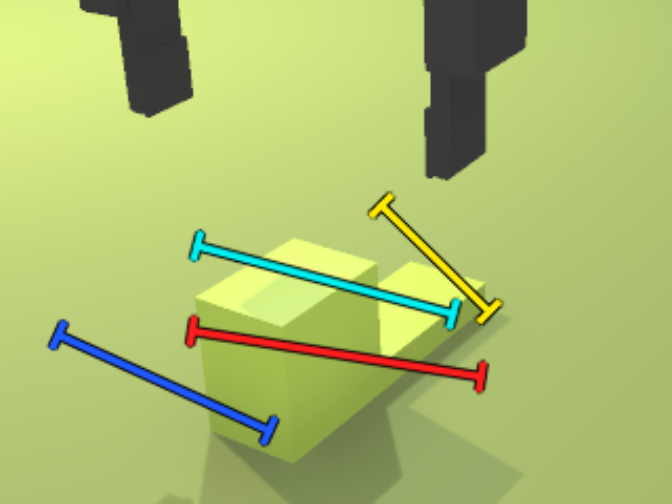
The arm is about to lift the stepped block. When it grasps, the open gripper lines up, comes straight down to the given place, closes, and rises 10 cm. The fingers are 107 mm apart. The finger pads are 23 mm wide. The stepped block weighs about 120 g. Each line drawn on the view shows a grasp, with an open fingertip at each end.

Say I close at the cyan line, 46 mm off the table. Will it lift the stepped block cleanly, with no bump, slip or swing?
Yes
